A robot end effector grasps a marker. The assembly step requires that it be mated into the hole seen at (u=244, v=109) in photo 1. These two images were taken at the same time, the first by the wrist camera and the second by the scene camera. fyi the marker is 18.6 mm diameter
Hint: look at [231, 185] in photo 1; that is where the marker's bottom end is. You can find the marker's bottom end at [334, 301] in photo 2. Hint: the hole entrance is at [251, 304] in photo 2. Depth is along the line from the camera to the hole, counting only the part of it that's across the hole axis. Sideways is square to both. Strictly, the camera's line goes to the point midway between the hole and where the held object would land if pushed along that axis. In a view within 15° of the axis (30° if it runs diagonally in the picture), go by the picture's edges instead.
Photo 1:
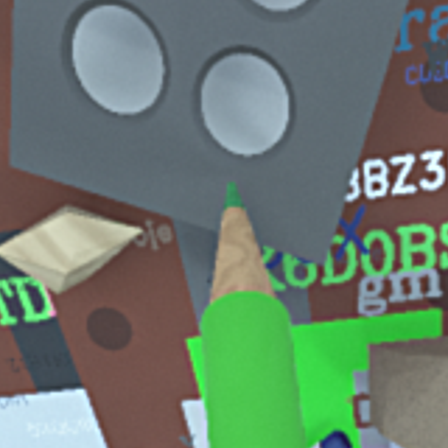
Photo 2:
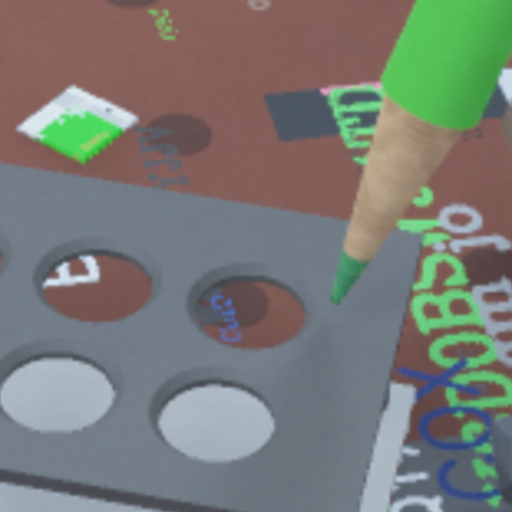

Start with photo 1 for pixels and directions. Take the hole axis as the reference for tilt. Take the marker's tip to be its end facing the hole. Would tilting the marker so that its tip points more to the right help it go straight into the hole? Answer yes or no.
yes

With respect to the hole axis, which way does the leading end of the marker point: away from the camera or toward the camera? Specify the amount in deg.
15° toward

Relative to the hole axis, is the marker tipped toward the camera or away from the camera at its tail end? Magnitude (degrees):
15° away

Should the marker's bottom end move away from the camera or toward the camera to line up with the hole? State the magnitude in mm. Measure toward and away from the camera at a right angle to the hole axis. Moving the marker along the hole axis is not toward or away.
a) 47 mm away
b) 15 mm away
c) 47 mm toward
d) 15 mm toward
d

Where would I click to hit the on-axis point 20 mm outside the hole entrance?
[235, 133]

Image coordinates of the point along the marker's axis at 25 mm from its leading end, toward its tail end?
[239, 260]

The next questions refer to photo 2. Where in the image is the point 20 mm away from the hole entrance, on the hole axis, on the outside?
[256, 220]

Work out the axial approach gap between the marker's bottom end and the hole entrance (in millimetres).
3

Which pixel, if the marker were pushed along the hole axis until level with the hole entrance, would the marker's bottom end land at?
[333, 315]

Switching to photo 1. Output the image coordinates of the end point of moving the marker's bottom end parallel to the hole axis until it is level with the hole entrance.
[233, 180]
